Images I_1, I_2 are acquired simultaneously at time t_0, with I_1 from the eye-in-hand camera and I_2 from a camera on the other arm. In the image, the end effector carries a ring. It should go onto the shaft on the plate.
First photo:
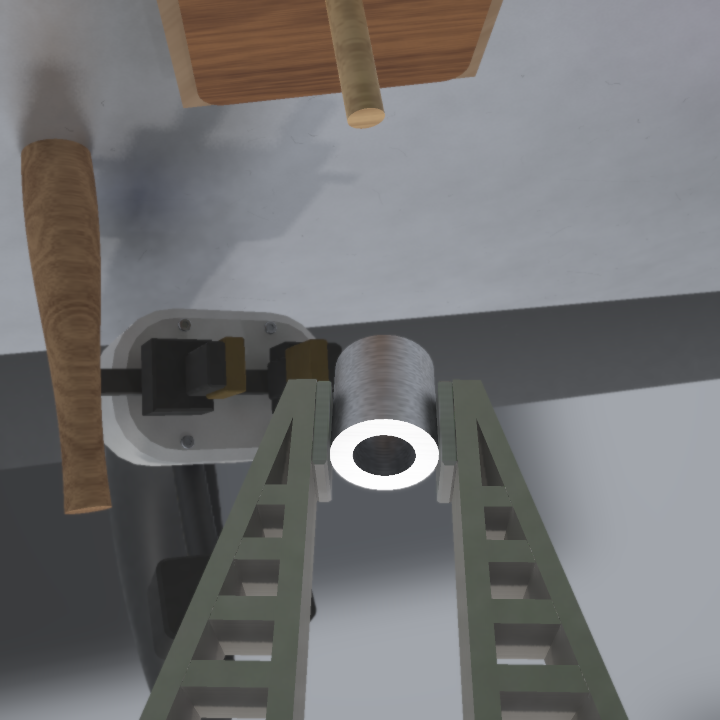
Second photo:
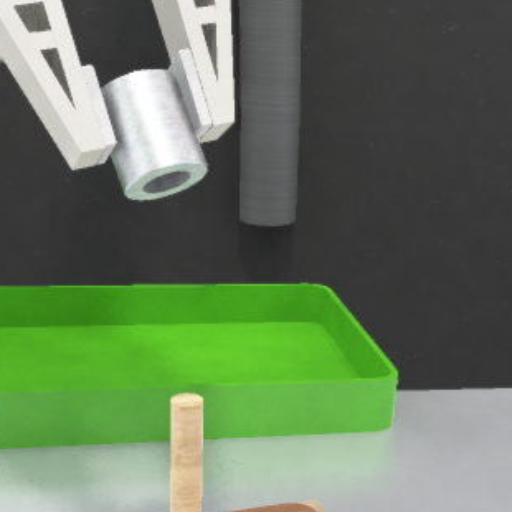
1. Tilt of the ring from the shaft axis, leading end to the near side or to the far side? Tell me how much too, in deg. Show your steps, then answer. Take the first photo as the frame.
If it were straight, the ring would be seen about 78° from end-on
It's seen about 44° from end-on
Its tail end leans 78 - 44 = 34° to the near side, so its leading end points to the far side
=> 34° to the far side
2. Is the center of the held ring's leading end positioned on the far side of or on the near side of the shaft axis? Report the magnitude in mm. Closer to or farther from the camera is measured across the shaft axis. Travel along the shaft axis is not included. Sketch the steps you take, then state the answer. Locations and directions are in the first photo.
The first photo: leading end at (384, 370), shaft at (366, 118)
The second photo: leading end at (166, 182), shaft at (187, 399)
Let g be the gap along the axis, d the offset away from the first photo's camera, and s the offset to the right in the first photo
s ≈ -5.1 mm
In the first photo it looks 42.2 mm out along the axis: 0.87 g + 0.49 d + 0.01 s = 42.2
In the second photo it looks 42.8 mm out along the axis: 0.91 g - 0.37 d + 0.17 s = 42.8
Solving: g = 48.2 mm, d = 0.6 mm
=> 0.6 mm to the far side
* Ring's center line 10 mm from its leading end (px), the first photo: (384, 412)
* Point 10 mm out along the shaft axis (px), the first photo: (375, 166)
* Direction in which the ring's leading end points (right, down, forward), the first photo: [0.02, -0.69, 0.73]
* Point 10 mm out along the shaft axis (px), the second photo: (187, 357)
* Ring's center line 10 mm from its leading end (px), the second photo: (150, 135)
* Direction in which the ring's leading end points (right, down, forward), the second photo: [0.34, 0.94, -0.08]
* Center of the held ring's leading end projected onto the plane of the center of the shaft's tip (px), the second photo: (166, 405)
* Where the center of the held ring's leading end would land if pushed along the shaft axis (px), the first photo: (340, 126)
